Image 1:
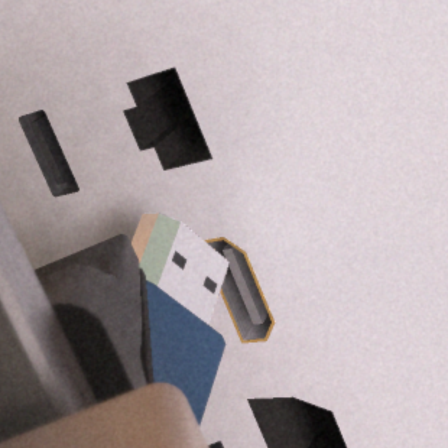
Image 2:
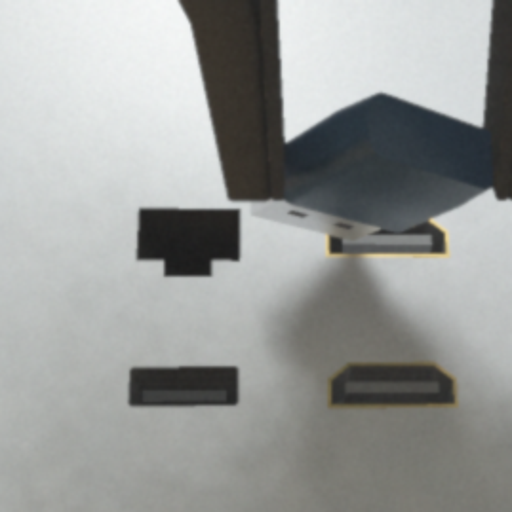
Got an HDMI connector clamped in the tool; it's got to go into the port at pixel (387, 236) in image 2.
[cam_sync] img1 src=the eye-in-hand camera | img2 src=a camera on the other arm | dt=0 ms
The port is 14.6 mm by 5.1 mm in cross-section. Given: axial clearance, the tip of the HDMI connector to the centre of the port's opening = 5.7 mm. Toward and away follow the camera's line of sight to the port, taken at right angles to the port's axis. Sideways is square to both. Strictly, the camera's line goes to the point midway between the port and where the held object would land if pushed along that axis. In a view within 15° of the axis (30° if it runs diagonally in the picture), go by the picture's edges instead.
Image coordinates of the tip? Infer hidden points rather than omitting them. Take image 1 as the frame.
[192, 240]
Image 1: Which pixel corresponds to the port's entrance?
[240, 290]
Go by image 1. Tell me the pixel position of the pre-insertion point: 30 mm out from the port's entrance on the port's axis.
[133, 442]
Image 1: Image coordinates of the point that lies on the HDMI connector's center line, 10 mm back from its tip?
[165, 316]
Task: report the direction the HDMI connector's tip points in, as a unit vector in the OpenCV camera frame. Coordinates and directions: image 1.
[0.37, -0.83, 0.43]
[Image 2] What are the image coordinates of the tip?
[302, 210]
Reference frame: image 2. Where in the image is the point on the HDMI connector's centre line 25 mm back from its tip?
[429, 146]
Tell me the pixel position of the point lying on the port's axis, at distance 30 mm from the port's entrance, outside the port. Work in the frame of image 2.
[401, 78]
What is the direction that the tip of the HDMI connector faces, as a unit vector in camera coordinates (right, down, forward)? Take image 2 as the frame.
[-0.62, 0.08, 0.78]
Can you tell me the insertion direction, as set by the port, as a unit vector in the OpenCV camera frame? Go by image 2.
[-0.11, 0.33, 0.94]
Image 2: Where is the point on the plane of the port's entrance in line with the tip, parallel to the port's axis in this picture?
[304, 235]
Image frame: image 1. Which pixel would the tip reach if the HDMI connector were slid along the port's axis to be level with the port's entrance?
[210, 219]
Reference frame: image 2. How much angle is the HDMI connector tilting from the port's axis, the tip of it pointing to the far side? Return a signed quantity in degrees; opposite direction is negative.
13
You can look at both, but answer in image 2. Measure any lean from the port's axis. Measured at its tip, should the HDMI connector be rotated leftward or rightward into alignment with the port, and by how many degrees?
Rightward, 32°
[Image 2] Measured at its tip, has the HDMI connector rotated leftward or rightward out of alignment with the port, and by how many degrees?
Leftward, 32°
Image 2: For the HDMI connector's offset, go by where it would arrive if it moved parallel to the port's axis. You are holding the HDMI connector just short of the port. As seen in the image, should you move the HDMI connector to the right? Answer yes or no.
Yes
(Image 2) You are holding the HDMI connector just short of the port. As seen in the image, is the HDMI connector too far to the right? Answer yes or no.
No
